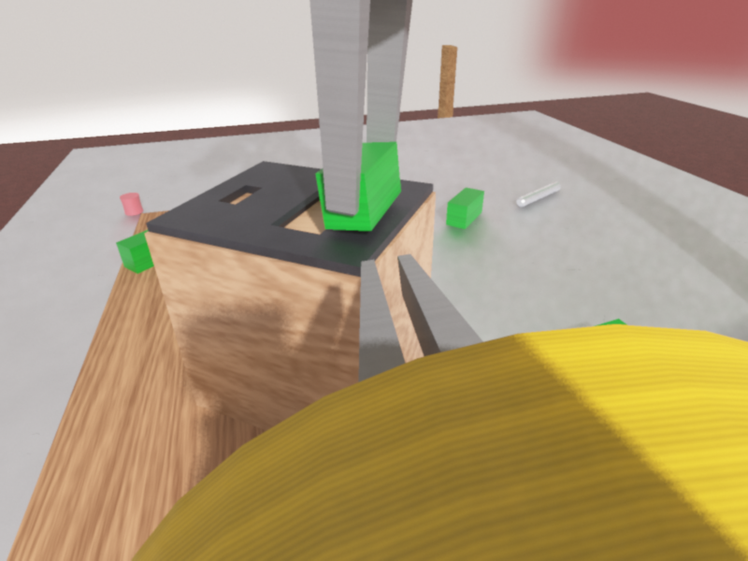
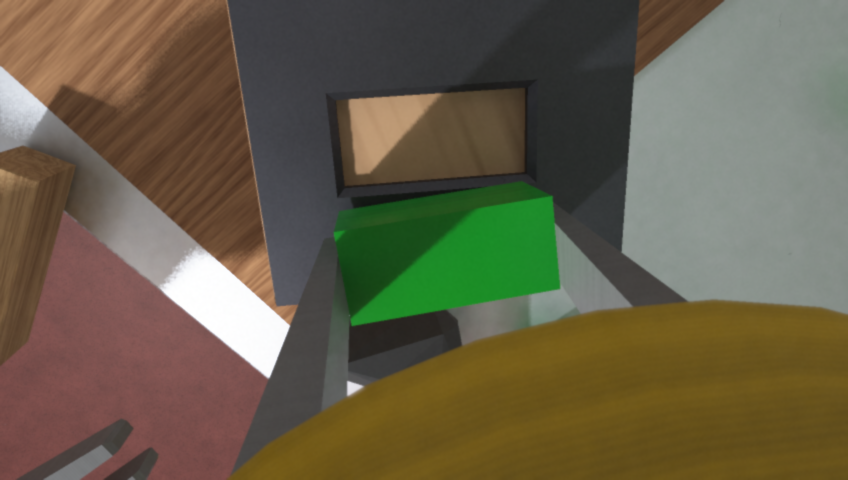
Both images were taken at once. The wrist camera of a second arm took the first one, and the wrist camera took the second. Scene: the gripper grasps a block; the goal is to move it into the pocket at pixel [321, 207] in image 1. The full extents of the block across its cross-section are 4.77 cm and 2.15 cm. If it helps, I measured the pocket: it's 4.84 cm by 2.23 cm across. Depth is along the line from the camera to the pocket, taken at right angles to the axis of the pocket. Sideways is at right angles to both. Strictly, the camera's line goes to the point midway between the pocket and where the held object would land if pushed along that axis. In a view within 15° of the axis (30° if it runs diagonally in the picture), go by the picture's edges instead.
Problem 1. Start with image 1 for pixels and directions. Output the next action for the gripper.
Swing the block's rear end 5.2 degrees to the right and 2.9 degrees nearer to the camera, pivoting on its leading end. Roll it 4.7 degrees clockwise, as seen from its rear end. Shift the block 21.1 mm to the left and 12.3 mm further from the camera. Then slide it straight in.
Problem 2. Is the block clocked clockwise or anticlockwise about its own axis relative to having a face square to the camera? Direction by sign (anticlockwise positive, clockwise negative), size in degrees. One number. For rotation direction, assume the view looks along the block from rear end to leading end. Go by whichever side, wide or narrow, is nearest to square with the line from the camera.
-21.8
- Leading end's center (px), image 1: [365, 208]
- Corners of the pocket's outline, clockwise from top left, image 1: [276, 223], [324, 187], [362, 193], [318, 231]
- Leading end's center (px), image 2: [437, 236]
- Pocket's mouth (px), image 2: [435, 139]
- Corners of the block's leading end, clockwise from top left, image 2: [339, 211], [521, 181], [530, 260], [354, 290]
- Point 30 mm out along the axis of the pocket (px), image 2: [453, 163]
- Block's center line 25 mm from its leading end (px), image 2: [450, 261]
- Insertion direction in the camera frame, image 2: [-0.10, -0.34, 0.93]
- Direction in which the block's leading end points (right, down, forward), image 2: [-0.10, -0.24, 0.97]
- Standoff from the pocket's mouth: 3.7 mm
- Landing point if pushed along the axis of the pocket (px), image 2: [435, 231]
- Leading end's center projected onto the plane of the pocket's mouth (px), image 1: [365, 216]
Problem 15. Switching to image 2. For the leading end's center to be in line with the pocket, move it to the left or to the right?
Right
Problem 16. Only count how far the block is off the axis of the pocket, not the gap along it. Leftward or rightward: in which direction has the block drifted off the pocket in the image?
Leftward
